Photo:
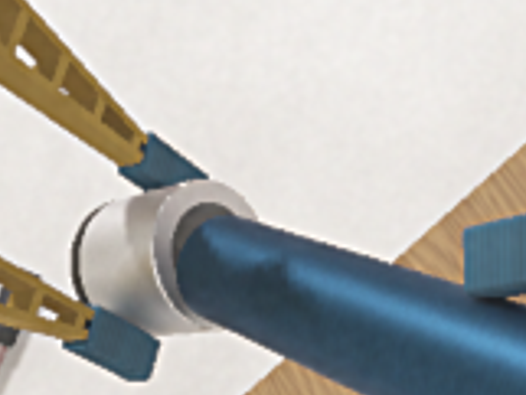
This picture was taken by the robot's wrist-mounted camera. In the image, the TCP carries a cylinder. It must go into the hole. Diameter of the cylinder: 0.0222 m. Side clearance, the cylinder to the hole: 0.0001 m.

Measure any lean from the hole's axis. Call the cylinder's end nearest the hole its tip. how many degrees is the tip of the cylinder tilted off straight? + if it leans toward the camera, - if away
-13°
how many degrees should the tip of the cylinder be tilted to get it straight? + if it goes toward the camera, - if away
+13°
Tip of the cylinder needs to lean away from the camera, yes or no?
No
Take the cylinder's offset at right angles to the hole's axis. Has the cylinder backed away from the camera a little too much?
No
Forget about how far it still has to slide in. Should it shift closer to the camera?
No
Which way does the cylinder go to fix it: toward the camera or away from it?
Away from the camera, 4.2 mm.
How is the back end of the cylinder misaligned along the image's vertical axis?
Tilted down
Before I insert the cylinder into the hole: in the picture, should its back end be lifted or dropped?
Lifted
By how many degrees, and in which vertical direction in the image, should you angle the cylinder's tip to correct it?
15° down
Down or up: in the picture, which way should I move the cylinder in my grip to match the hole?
up
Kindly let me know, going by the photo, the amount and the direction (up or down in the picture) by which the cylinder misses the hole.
Down, 3.2 mm
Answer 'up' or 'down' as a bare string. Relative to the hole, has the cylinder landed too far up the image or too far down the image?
down
